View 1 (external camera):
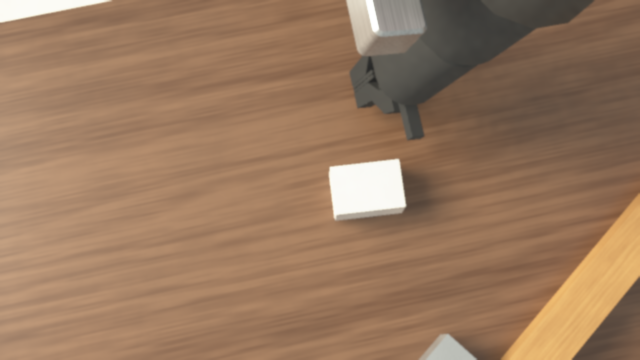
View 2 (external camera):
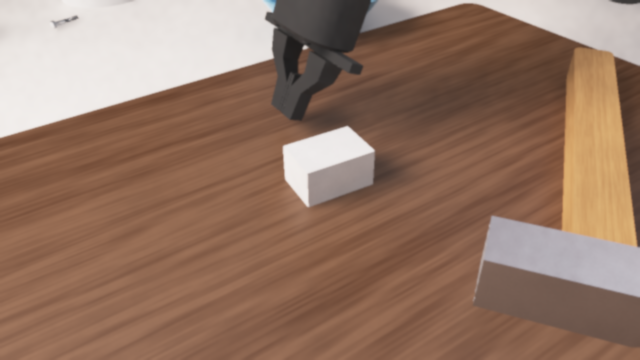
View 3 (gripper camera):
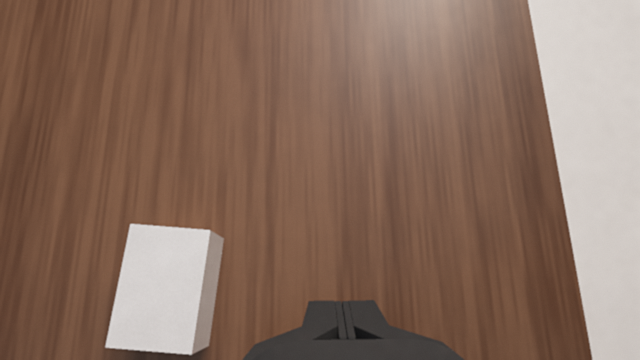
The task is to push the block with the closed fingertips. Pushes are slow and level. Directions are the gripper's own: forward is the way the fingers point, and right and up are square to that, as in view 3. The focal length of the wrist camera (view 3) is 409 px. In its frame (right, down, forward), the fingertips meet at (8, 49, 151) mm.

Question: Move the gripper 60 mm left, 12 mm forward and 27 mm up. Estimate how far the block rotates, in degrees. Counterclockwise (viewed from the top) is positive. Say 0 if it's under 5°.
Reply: 35

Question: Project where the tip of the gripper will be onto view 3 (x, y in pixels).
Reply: (183, 233)

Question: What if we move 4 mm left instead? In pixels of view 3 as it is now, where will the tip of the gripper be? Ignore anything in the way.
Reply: (329, 312)

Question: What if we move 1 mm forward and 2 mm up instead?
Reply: (341, 307)
